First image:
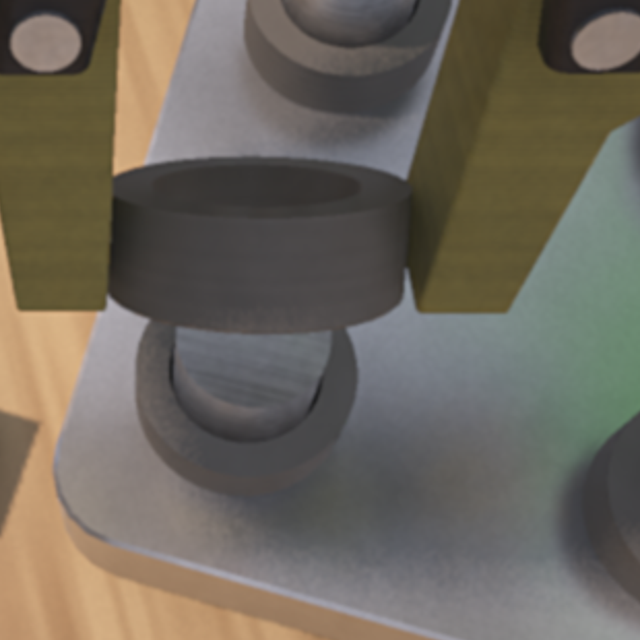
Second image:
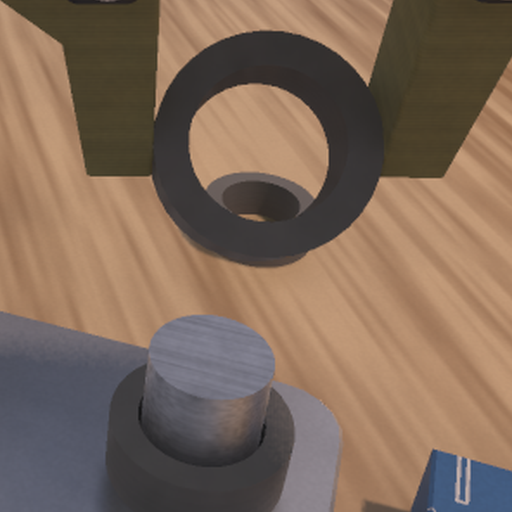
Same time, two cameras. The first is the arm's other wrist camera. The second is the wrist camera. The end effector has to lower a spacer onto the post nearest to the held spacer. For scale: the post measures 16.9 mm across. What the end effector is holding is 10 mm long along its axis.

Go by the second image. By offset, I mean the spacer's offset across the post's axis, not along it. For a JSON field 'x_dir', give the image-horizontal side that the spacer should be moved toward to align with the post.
left
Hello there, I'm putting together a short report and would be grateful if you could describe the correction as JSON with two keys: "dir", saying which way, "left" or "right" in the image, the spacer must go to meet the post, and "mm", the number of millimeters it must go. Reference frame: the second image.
{"dir": "left", "mm": 1}
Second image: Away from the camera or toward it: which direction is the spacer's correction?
Toward the camera.
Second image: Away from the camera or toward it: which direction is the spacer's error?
Away from the camera.
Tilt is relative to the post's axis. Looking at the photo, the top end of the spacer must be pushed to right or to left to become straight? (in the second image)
left
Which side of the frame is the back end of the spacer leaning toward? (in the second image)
Right
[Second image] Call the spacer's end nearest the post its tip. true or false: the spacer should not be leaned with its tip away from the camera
true
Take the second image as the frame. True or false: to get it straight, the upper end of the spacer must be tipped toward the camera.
False
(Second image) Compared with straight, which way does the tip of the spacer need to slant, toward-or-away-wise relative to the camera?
Toward the camera
